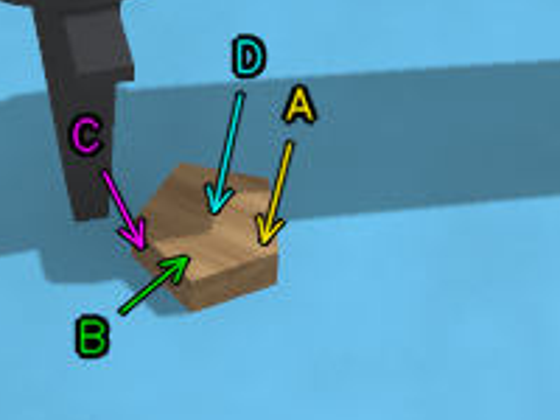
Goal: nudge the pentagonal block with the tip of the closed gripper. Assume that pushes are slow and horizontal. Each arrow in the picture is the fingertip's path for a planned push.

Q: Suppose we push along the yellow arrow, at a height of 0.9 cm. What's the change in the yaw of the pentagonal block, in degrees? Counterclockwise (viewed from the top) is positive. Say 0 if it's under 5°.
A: -34
